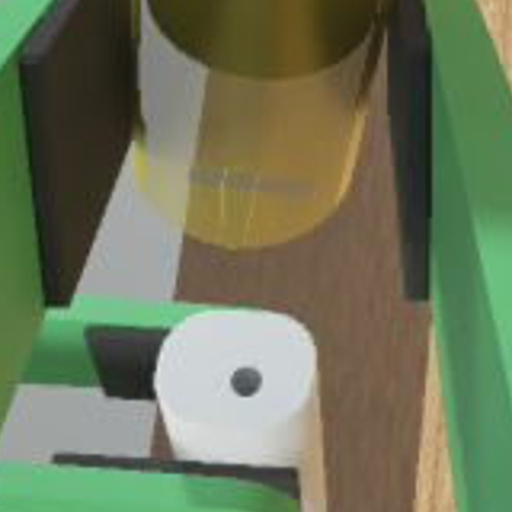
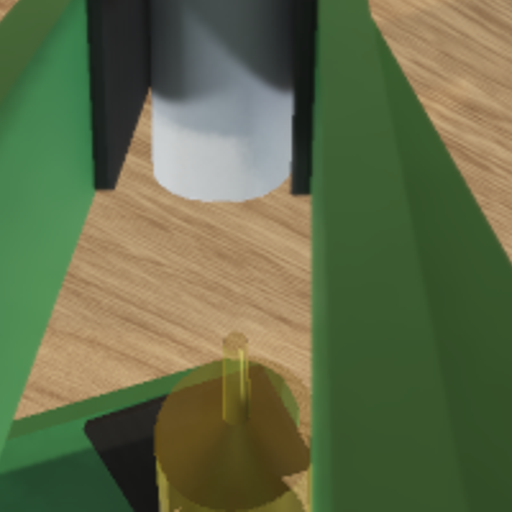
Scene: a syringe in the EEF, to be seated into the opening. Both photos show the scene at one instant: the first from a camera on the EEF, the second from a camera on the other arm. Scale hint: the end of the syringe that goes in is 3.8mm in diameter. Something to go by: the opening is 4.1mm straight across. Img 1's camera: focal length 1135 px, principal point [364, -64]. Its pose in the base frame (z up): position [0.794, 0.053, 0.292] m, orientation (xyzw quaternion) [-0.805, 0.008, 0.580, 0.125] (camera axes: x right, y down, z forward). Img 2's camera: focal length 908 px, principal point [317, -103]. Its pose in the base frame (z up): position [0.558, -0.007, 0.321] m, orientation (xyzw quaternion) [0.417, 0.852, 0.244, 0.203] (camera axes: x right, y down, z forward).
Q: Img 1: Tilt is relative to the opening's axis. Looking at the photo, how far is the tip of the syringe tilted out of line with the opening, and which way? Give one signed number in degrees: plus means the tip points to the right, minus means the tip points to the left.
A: -8.2°

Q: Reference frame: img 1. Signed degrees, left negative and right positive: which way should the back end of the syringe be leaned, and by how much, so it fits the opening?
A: -8.2°

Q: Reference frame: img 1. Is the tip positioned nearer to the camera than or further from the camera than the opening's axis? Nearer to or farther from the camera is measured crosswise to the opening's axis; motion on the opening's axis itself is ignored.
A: Further

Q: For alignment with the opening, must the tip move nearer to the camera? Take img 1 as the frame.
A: Yes

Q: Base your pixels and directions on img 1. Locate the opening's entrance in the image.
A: [246, 381]

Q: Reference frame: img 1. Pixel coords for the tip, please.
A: [233, 237]

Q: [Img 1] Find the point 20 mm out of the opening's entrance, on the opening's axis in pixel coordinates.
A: [233, 303]

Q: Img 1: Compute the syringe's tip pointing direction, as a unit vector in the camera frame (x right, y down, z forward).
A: [-0.14, 0.72, 0.68]

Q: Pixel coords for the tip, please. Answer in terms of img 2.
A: [235, 341]

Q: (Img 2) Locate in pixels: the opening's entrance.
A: [211, 144]

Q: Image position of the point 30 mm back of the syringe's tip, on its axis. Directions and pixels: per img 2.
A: [239, 488]

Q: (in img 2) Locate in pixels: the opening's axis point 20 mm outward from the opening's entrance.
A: [211, 282]

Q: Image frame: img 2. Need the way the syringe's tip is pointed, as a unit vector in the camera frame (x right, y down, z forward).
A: [0.02, -0.91, -0.41]

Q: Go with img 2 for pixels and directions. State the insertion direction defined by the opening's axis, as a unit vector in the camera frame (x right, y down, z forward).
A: [0.03, -0.96, -0.28]

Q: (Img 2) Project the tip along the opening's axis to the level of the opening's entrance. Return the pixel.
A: [236, 143]

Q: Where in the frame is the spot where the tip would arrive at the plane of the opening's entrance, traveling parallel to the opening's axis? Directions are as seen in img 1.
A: [251, 358]
